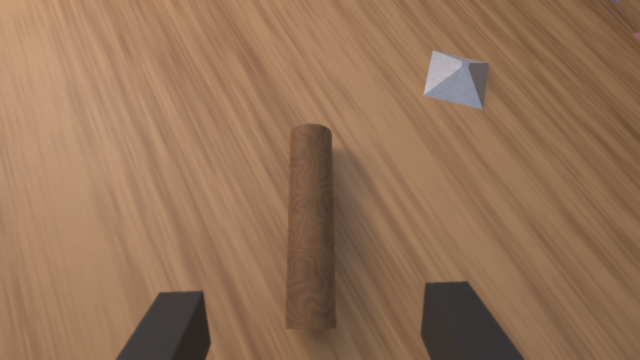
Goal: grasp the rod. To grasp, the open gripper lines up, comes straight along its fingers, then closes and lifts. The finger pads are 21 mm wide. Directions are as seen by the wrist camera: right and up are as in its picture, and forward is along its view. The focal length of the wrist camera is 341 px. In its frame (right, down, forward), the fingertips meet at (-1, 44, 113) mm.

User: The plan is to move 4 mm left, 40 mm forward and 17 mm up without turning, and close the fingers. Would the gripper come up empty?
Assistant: Yes.
